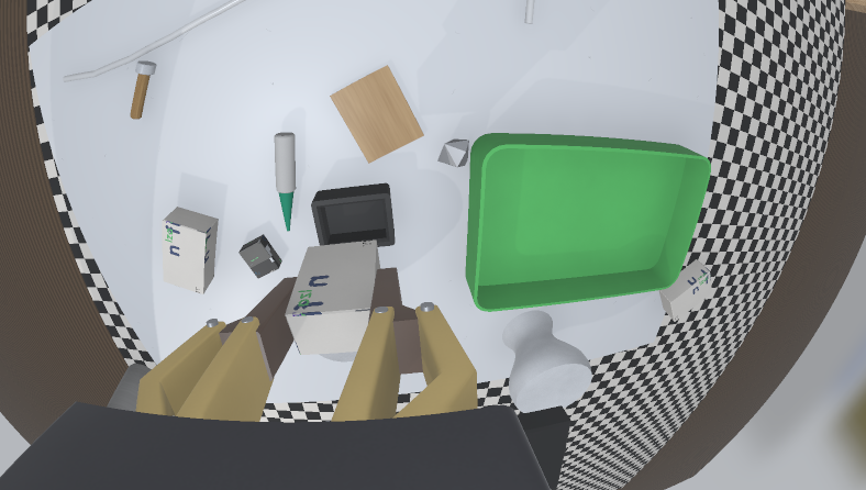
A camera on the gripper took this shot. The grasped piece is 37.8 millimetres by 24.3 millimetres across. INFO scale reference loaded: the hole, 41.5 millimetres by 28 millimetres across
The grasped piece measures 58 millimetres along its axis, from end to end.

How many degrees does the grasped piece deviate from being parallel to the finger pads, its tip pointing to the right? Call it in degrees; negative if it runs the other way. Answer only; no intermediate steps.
0.0
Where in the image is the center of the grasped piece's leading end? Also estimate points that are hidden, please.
(345, 261)
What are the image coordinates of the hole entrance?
(353, 224)
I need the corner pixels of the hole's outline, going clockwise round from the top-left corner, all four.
(319, 208), (382, 201), (386, 239), (327, 245)
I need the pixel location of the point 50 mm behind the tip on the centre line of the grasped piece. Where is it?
(336, 321)
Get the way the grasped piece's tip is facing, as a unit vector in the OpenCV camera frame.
[-0.08, -0.51, 0.86]
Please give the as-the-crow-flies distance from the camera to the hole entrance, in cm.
24.4 cm
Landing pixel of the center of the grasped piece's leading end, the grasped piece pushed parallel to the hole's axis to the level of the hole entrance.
(351, 223)
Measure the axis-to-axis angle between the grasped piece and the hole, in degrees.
0.4 degrees
